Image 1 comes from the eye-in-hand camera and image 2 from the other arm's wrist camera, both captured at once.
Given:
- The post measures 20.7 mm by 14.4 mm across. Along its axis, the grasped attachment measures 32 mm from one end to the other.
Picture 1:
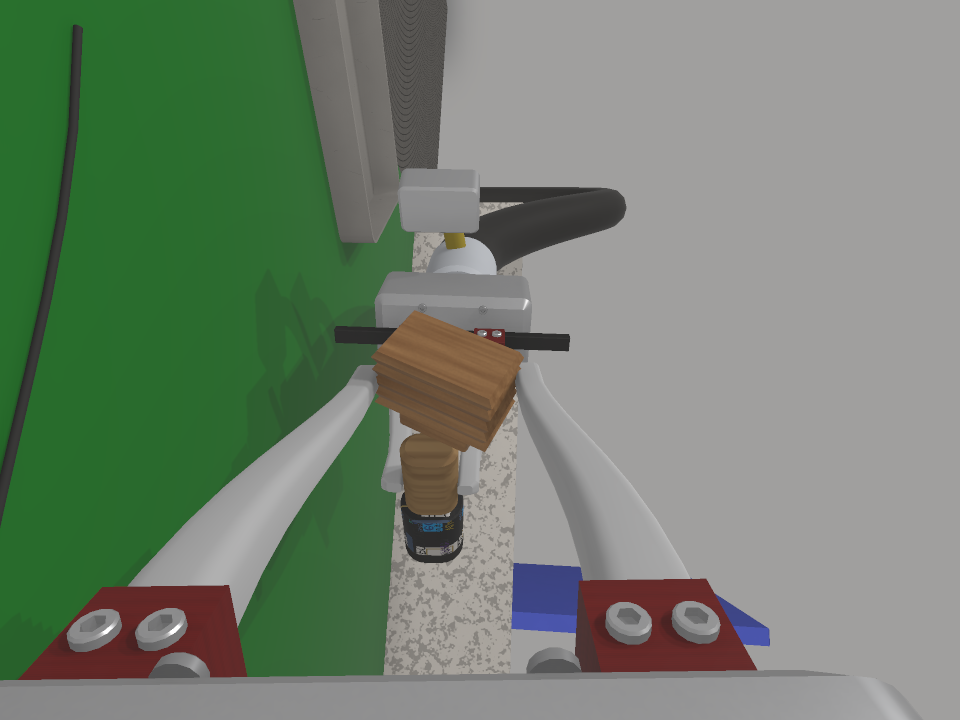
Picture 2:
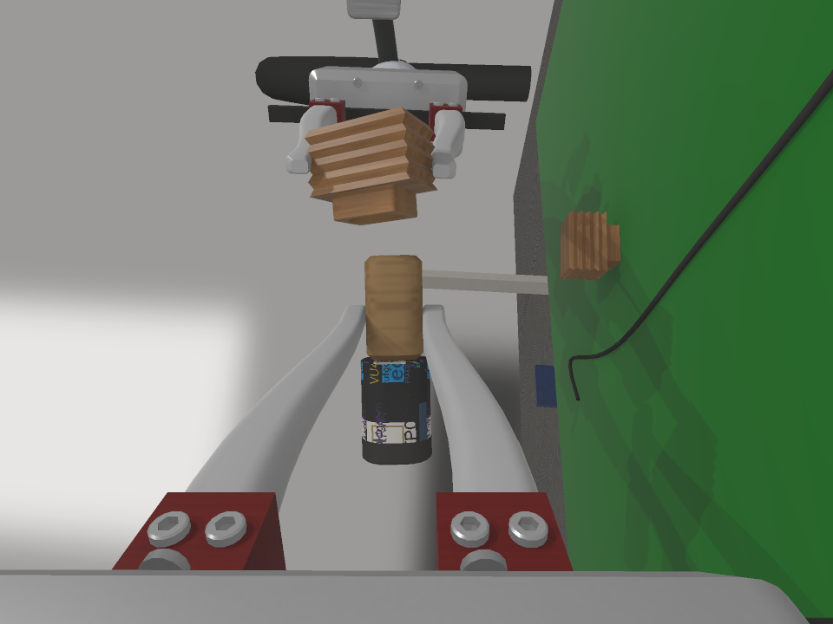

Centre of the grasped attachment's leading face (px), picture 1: (444, 418)
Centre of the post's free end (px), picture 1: (428, 446)
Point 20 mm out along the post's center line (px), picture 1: (426, 410)
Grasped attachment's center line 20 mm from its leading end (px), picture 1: (447, 378)
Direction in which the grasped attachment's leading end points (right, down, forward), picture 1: [-0.09, 0.70, 0.71]
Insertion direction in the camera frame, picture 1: [-0.03, 0.70, 0.72]
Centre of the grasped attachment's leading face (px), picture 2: (376, 219)
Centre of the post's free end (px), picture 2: (393, 256)
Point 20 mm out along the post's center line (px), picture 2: (391, 200)
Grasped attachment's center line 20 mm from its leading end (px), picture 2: (372, 162)
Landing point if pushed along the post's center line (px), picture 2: (377, 256)
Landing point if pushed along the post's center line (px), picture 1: (445, 441)

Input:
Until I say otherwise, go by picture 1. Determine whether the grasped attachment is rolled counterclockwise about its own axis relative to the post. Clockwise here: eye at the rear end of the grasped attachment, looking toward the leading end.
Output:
No

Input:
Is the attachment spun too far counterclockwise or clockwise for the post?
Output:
Clockwise

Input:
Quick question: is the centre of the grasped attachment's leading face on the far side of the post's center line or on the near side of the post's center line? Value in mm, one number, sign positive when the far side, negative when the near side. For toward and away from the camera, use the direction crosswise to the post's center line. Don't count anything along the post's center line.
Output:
1.7

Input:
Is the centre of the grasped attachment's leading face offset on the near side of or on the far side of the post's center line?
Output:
Far side

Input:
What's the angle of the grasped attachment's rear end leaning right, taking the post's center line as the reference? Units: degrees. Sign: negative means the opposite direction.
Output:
3.1

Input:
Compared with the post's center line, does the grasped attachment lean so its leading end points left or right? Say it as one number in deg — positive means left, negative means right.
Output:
3.1

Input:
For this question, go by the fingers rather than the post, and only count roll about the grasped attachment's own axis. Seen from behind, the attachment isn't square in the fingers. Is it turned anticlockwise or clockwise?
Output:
clockwise

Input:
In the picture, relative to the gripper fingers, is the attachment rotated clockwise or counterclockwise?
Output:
It's rotated clockwise.

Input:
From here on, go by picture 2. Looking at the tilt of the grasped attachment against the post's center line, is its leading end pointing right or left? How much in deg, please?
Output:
3.1° right
